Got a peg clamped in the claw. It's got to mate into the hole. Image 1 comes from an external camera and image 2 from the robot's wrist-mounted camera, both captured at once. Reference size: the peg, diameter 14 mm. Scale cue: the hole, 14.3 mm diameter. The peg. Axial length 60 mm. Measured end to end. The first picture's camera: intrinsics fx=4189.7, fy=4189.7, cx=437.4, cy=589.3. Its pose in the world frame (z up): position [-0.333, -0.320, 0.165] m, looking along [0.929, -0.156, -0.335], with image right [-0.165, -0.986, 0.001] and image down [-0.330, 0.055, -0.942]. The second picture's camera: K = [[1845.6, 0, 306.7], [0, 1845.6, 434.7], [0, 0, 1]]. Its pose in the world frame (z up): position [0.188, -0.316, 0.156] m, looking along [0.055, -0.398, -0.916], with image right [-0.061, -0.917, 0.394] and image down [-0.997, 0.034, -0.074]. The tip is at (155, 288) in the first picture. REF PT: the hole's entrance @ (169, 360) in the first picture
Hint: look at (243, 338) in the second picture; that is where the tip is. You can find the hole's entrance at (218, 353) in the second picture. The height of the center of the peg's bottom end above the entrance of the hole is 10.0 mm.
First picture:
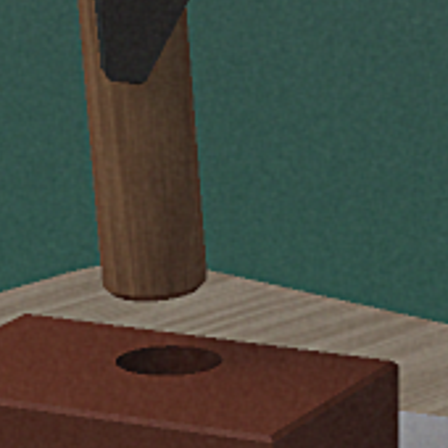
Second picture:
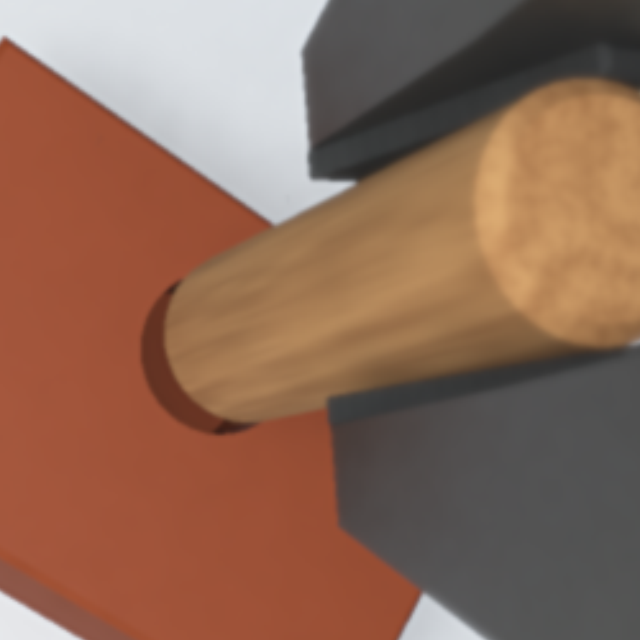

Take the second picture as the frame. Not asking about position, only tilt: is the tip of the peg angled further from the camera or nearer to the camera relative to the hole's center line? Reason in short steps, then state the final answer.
If it were straight, the peg would be seen about 23° from end-on
It's seen about 19° from end-on
Its back end leans 23 - 19 = 4° nearer to the camera, so its tip points further from the camera
=> Further
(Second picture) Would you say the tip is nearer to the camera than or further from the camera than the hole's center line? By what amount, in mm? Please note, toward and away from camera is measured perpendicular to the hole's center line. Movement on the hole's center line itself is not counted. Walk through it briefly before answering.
The second picture: tip at (243, 338), hole at (218, 353)
The first picture: tip at (155, 288), hole at (169, 360)
Let g be the gap along the axis, d the offset away from the second picture's camera, and s the offset downward in the second picture
s ≈ -0.5 mm
In the second picture it looks 2.3 mm out along the axis: 0.37 g + 0.93 d = 2.3
In the first picture it looks 9.6 mm out along the axis: 0.96 g + 0.11 d - 0.26 s = 9.6
Solving: g = 10.0 mm, d = -1.5 mm
=> 1.5 mm nearer
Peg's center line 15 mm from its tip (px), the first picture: (146, 179)
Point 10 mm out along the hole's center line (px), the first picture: (167, 288)
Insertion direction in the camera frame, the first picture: [0.00, 0.94, 0.33]
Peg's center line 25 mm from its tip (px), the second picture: (355, 298)
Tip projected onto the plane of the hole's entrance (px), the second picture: (201, 352)
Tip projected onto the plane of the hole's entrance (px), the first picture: (157, 361)
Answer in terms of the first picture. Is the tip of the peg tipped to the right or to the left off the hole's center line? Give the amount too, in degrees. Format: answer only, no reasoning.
3 degrees right
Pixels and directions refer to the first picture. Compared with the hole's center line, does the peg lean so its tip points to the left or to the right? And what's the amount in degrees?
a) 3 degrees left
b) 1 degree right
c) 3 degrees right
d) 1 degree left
c
